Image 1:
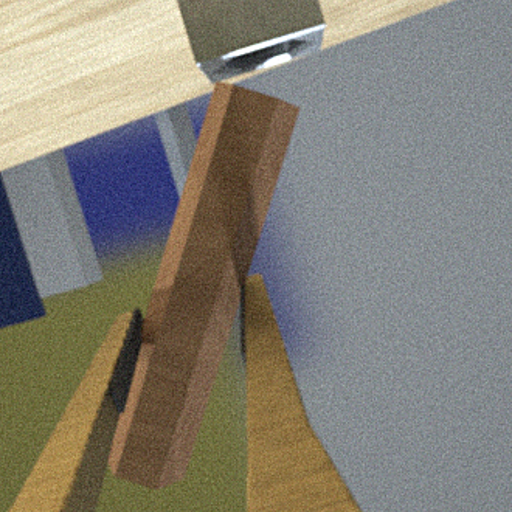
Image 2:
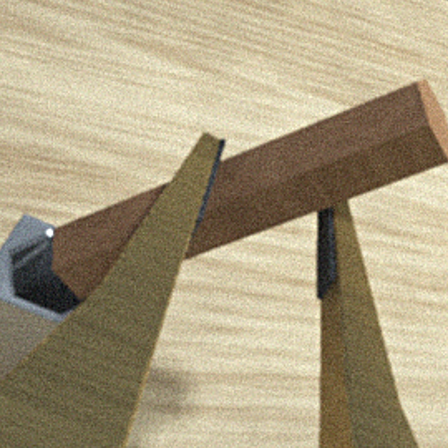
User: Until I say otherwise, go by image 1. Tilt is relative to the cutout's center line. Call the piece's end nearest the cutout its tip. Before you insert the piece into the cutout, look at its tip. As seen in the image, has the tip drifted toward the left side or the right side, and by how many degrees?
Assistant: The right side, 34 degrees
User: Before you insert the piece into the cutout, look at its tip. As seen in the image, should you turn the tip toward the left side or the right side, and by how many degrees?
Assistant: The left side, 34 degrees
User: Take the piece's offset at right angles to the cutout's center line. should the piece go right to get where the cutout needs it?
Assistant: yes
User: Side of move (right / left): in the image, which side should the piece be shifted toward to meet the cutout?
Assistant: Right
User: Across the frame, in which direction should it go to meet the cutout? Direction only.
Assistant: right
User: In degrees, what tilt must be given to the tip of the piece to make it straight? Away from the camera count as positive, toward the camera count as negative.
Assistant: +4°
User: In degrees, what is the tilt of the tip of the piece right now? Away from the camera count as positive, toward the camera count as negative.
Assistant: -4°
